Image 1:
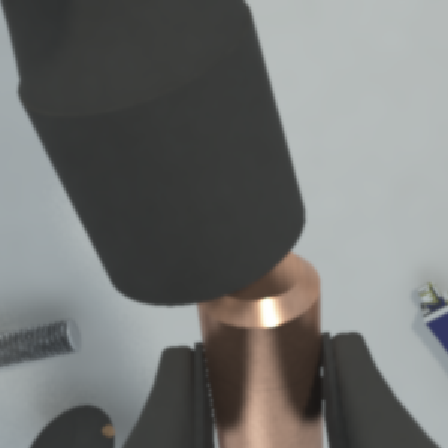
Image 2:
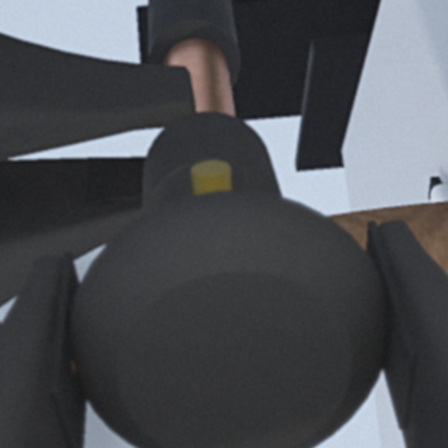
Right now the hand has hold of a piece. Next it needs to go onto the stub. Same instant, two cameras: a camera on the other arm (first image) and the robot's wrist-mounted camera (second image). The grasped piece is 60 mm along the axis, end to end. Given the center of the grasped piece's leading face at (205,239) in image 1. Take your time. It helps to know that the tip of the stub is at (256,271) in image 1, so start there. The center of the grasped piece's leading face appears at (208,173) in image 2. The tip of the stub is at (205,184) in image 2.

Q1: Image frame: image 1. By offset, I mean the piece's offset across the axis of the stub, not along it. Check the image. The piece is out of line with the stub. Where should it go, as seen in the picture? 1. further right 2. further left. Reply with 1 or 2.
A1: 1
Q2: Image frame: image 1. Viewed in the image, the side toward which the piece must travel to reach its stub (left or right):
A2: Right
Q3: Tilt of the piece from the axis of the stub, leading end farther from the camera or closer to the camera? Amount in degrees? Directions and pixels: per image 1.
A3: Closer, 1°
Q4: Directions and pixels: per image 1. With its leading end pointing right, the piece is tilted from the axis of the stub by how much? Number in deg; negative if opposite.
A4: 12
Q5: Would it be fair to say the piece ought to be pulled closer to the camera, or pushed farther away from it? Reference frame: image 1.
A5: pulled
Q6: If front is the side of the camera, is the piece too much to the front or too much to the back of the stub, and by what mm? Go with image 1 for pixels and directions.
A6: Too much to the back, 0.9 mm.
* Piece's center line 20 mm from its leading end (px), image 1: (138,63)
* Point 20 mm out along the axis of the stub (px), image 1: (241,101)
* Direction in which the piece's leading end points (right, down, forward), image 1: [0.24, 0.65, 0.72]
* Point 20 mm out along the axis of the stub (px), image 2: (211,253)
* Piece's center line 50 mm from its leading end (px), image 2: (229,327)
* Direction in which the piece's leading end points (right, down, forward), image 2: [-0.09, -0.55, 0.83]
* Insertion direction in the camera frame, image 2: [-0.08, -0.71, 0.70]
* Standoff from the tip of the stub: 0.0043 m
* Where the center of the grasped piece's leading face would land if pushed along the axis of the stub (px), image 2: (206,160)
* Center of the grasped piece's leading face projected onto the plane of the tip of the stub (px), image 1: (209,271)
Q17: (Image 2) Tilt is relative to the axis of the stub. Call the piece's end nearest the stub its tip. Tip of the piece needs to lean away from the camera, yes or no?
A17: No
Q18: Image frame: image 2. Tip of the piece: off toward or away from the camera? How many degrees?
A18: Away, 12°
